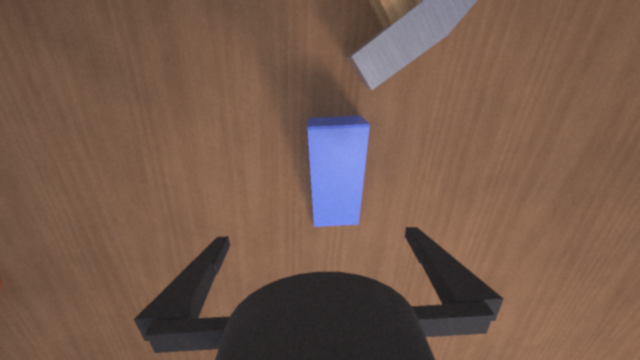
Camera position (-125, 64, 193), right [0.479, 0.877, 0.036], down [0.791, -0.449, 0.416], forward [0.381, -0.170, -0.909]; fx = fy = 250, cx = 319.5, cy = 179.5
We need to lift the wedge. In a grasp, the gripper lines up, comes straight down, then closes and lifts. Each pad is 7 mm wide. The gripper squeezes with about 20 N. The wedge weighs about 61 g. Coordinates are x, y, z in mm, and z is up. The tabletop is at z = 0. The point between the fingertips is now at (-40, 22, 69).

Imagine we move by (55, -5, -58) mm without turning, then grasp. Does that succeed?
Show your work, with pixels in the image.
Open fingertips: (281, 244) and (399, 238)
Their height above the table: 11 mm
Way in: clear.
Between the pads: nothing. They close 35 mm to the side of it.
Answer: No.

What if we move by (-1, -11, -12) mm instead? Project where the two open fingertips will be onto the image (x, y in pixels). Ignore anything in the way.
(220, 233) and (382, 225)

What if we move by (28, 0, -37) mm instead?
(265, 235) and (401, 228)

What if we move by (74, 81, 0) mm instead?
(398, 268) and (556, 260)

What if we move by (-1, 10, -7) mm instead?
(244, 225) and (414, 217)
